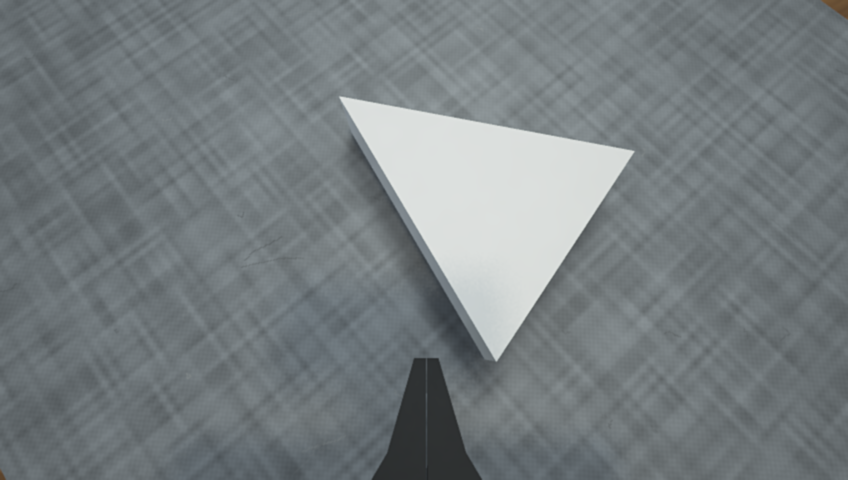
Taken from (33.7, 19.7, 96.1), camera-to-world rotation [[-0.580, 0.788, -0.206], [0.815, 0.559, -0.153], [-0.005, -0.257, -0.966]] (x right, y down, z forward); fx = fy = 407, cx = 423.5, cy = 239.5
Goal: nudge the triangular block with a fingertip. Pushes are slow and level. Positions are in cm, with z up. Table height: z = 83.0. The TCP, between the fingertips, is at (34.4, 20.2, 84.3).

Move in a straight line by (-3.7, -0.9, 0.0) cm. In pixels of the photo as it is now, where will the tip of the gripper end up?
(475, 255)

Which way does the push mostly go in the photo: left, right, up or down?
up

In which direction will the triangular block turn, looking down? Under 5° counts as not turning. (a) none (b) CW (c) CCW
c
